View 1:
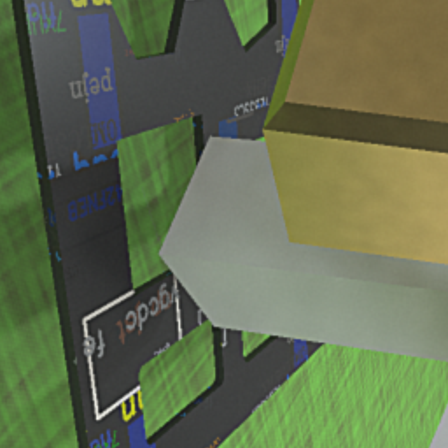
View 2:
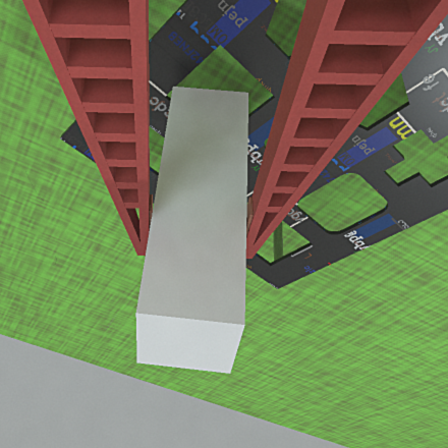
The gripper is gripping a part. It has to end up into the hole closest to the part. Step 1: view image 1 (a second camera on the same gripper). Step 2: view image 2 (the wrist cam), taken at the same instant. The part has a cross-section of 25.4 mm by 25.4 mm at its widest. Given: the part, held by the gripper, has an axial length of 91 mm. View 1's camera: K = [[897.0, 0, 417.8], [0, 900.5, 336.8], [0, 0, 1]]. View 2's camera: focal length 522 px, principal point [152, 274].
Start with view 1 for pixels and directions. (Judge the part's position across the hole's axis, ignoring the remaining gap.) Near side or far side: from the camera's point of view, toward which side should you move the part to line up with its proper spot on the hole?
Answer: Near side
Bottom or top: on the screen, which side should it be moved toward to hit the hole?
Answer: top
